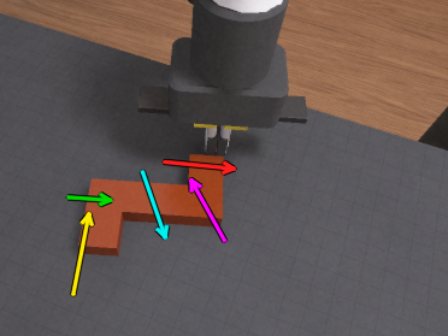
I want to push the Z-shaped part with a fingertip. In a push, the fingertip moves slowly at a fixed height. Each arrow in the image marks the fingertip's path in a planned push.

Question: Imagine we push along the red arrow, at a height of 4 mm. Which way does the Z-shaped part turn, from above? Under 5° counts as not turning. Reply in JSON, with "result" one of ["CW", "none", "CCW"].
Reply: {"result": "CW"}
